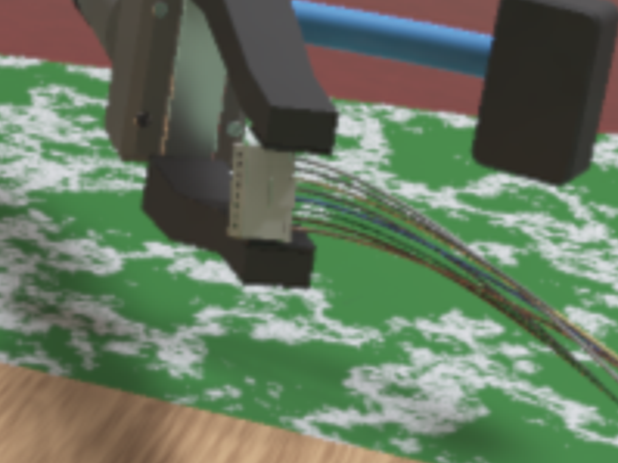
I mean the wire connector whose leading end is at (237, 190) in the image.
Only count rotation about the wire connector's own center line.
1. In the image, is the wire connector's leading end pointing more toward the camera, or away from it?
toward
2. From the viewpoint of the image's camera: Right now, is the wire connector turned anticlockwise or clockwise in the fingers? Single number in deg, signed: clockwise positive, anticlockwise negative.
-15
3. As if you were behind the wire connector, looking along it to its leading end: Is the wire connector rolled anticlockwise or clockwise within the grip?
clockwise
